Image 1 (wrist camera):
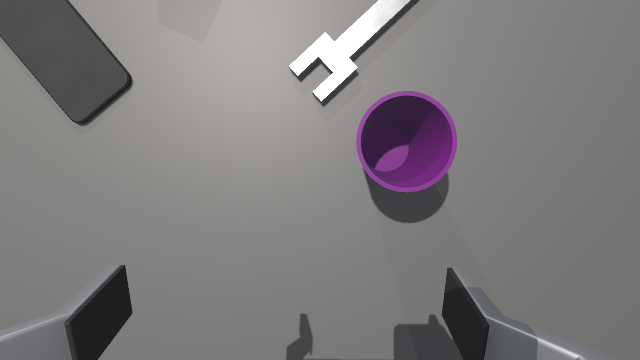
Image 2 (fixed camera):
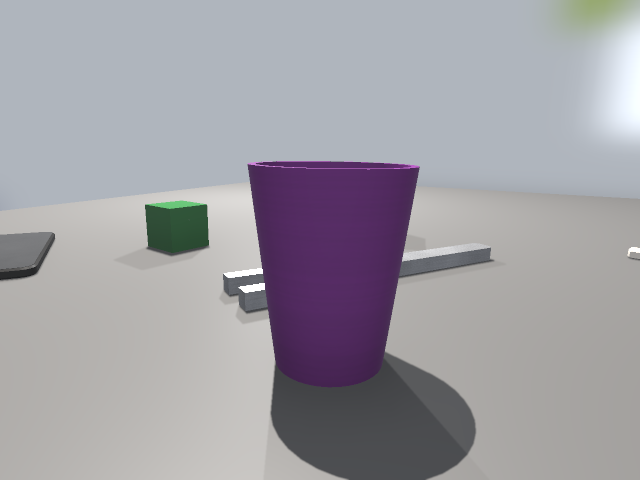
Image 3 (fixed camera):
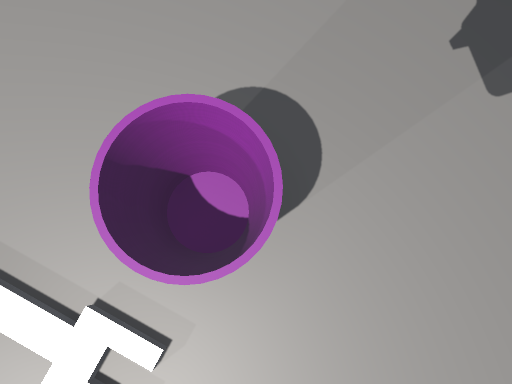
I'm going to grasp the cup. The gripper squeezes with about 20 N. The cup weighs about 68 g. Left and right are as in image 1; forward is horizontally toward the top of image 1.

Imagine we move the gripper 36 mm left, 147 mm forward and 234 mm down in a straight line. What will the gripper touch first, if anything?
Nothing
